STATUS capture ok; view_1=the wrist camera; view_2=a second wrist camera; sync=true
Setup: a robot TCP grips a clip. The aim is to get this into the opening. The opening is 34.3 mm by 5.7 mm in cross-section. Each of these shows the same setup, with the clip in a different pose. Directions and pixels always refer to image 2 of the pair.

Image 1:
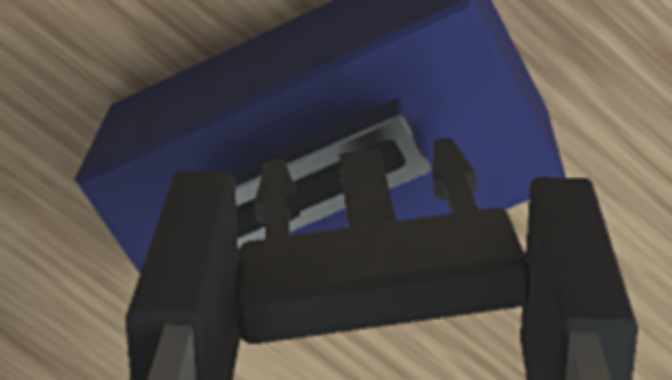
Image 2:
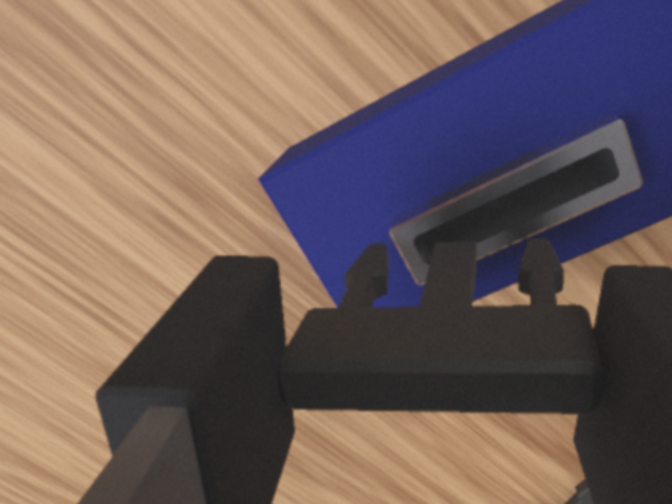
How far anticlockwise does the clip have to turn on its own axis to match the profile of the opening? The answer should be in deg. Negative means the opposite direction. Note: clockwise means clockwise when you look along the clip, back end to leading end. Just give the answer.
21.6
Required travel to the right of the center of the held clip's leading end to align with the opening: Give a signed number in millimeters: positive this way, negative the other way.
10.5
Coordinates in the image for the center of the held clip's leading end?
(456, 253)

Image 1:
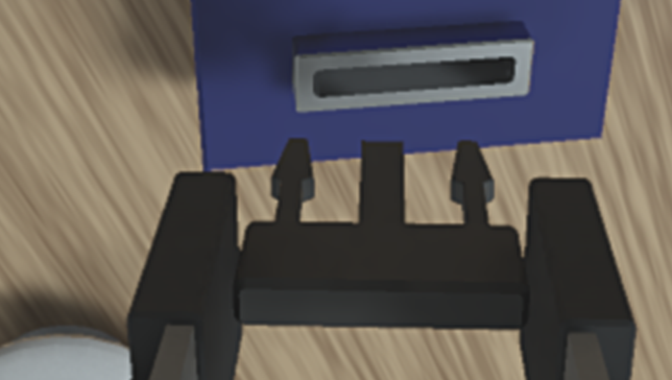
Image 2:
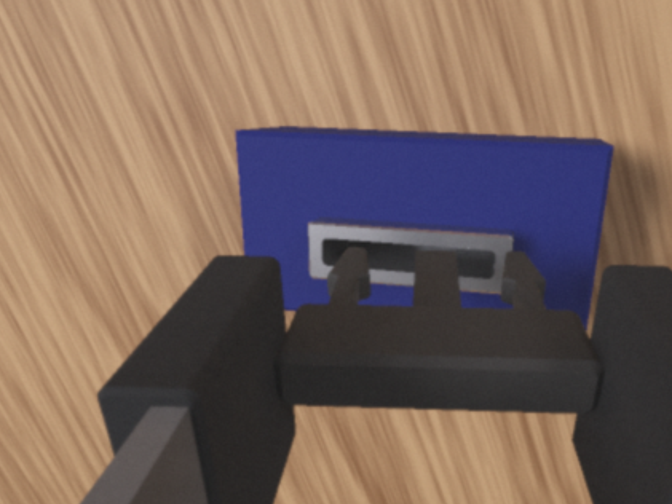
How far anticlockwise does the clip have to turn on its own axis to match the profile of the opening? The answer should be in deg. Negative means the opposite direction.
0.0
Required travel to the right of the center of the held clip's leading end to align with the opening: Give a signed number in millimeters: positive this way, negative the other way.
-8.0
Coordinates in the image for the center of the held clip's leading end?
(435, 261)

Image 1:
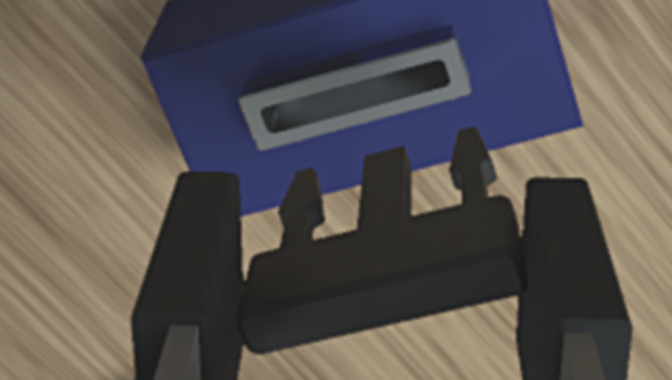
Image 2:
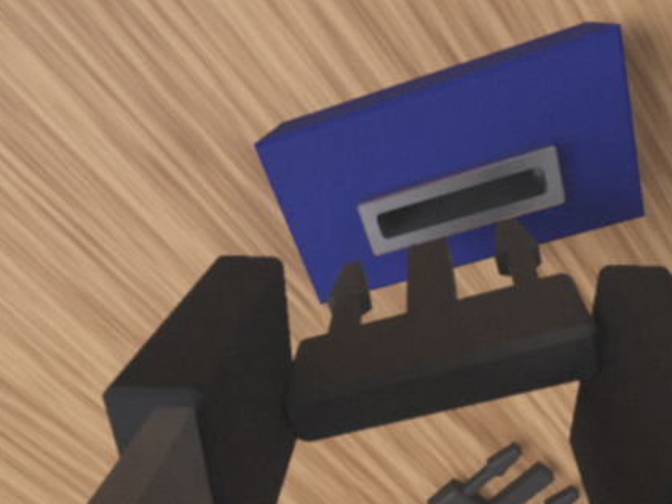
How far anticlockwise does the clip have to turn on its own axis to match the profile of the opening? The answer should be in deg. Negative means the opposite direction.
0.6
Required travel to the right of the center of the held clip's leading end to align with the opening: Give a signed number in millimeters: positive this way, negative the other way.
6.1
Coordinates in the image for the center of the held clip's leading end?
(430, 252)

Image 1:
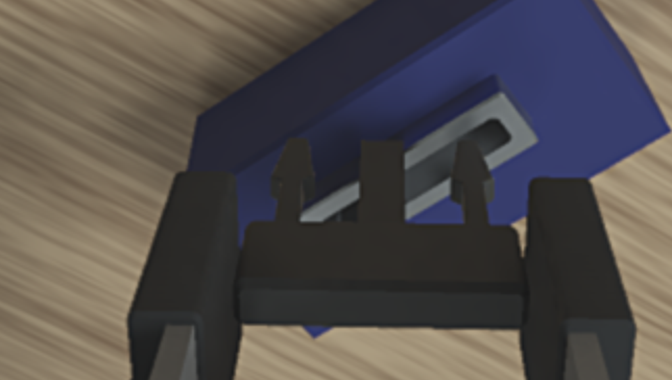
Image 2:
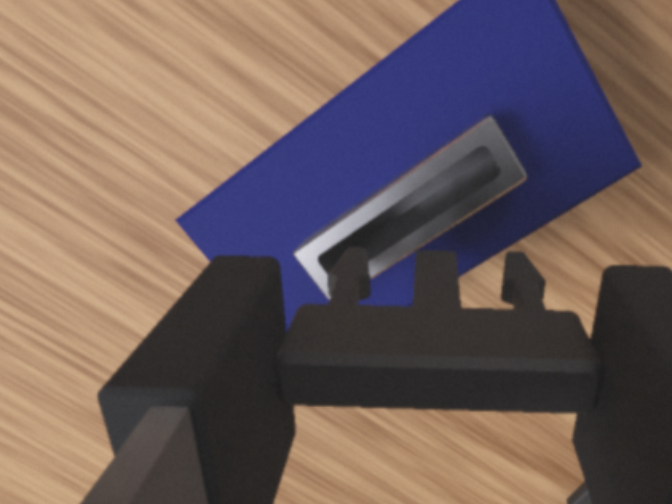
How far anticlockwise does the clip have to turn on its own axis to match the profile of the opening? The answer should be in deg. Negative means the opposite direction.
35.6
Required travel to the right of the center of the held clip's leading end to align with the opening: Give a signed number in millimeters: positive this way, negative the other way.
-6.7
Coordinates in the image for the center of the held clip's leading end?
(435, 261)
